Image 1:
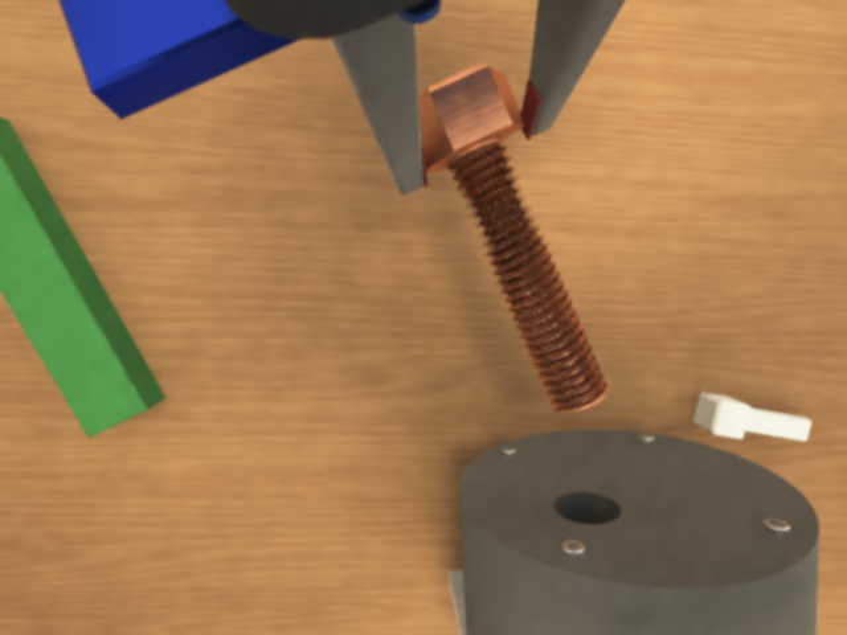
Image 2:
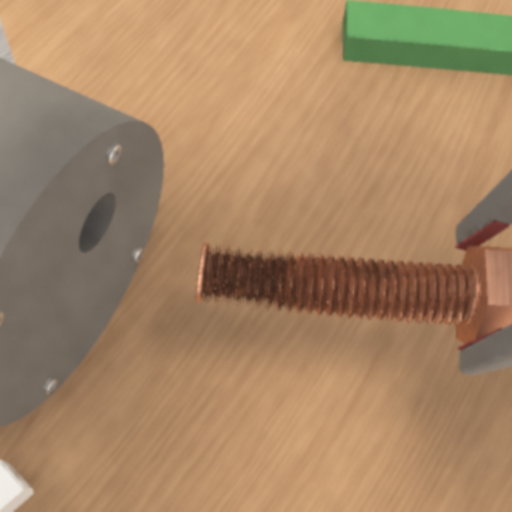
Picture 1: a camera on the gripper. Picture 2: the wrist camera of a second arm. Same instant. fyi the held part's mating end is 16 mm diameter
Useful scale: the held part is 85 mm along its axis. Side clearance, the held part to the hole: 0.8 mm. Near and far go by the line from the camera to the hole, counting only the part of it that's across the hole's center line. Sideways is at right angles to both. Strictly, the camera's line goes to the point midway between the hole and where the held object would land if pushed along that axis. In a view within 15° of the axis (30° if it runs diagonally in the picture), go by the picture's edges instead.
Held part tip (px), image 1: [580, 399]
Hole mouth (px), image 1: [586, 507]
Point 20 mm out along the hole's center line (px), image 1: [584, 435]
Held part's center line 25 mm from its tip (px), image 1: [543, 313]
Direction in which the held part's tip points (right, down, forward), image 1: [0.42, 0.90, 0.13]
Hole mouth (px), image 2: [97, 223]
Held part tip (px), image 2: [199, 272]
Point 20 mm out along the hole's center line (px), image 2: [163, 256]
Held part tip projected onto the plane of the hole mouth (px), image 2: [99, 221]
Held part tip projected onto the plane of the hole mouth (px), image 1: [583, 506]
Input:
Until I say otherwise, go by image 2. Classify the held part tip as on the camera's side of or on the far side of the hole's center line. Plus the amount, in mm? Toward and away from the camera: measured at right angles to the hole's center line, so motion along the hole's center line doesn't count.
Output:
1 mm to the far side
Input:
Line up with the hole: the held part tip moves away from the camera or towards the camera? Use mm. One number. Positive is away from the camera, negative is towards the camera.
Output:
-1
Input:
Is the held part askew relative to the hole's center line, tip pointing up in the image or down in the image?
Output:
Down
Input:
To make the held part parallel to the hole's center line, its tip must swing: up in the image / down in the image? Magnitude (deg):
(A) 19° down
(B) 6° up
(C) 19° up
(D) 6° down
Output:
C
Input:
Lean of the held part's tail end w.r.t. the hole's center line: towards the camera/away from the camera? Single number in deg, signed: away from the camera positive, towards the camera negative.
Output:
+8
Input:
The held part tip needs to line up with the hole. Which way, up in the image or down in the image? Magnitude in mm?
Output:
1 mm down
